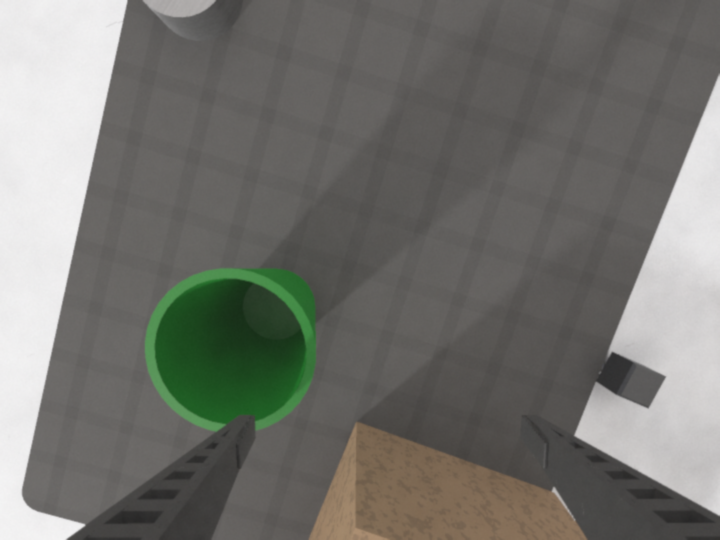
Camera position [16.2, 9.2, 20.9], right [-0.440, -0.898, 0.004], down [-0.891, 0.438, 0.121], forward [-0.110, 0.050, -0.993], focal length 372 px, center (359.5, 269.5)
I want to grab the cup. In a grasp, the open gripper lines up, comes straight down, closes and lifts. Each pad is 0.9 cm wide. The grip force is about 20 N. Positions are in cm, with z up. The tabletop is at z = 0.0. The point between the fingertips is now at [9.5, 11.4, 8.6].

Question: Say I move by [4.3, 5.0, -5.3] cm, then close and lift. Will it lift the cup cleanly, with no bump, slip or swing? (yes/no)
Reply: yes
